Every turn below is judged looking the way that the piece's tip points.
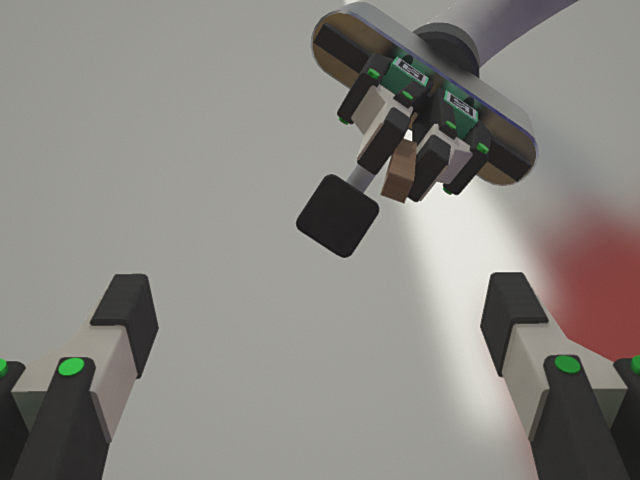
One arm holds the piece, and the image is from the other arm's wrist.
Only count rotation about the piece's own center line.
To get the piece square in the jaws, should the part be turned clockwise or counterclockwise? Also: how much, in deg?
14° counterclockwise
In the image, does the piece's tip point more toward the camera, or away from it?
toward
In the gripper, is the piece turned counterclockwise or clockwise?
clockwise
